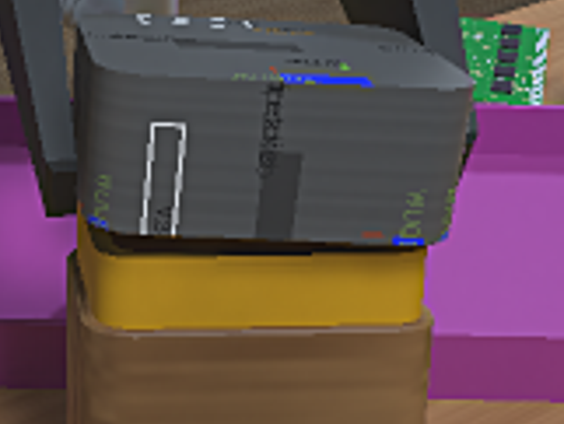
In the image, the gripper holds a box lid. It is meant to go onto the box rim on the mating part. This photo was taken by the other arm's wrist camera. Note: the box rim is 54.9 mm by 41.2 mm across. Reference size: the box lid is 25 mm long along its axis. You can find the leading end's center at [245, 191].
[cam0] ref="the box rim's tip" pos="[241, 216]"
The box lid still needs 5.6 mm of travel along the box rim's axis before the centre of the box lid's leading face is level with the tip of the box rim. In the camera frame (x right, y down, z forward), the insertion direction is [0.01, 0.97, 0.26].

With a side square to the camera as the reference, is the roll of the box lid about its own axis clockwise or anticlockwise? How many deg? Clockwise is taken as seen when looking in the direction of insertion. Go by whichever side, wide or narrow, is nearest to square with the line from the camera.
14° anticlockwise
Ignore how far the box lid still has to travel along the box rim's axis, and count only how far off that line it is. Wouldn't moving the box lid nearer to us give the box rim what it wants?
No
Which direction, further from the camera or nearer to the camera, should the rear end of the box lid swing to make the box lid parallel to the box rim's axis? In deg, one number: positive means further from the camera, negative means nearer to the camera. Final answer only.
+2
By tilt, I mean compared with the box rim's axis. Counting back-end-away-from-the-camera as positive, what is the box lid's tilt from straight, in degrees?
-2 degrees
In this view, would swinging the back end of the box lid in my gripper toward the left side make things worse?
No
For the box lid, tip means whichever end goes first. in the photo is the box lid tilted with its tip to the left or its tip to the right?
left
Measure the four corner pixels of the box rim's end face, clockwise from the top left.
[74, 185], [361, 180], [438, 252], [97, 258]
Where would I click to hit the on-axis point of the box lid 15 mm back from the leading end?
[255, 107]
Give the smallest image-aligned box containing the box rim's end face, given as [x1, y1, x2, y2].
[74, 180, 438, 258]
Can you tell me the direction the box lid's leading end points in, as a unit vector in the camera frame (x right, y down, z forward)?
[-0.05, 0.95, 0.31]
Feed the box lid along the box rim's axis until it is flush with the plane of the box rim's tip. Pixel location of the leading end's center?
[243, 223]
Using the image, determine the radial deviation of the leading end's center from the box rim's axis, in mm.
4.1
